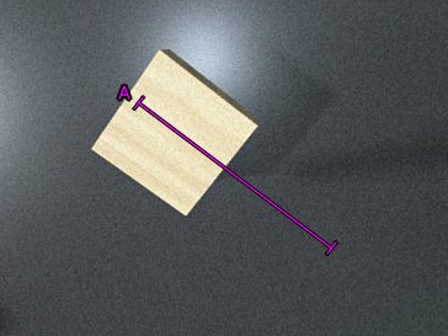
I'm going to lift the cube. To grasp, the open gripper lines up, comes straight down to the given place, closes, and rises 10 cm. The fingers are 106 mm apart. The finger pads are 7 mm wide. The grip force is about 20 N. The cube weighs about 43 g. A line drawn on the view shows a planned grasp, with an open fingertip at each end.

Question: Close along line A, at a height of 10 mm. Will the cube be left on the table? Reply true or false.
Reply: true
